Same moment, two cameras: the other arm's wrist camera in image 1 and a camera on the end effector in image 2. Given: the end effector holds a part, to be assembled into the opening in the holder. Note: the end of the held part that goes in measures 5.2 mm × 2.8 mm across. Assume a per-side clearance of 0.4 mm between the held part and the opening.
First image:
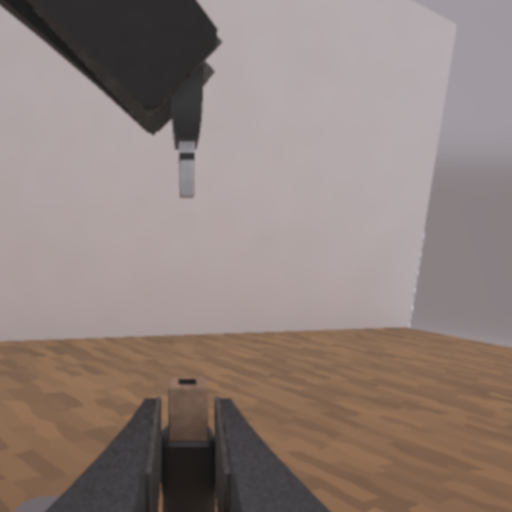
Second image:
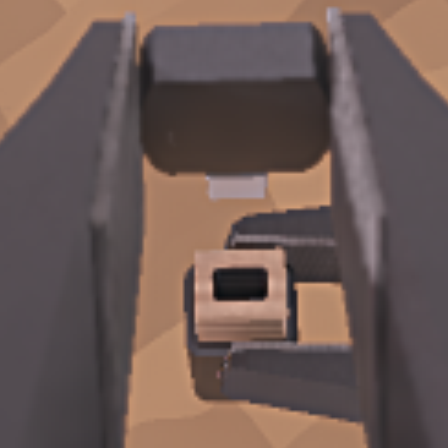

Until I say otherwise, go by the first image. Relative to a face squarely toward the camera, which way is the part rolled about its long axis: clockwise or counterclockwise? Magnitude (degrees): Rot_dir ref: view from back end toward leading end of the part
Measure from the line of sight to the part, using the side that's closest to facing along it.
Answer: counterclockwise, 1.8°
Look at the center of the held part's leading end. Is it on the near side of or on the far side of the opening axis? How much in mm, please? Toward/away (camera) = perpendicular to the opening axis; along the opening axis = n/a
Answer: 0.0 mm
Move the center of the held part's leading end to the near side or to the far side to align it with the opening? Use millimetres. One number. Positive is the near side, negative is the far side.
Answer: 0.0
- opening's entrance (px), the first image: (187, 381)
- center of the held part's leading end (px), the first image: (186, 197)
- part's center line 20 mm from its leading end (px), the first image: (186, 85)
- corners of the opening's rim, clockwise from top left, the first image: (178, 378), (195, 378), (196, 384), (178, 384)
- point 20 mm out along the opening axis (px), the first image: (187, 281)
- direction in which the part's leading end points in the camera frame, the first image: [0.00, 0.99, 0.16]
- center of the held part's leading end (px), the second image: (237, 184)
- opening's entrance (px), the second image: (240, 283)
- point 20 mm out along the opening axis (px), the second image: (238, 233)
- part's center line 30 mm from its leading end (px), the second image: (233, 56)
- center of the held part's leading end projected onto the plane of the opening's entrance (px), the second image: (240, 283)
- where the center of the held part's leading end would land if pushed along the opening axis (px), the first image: (187, 381)
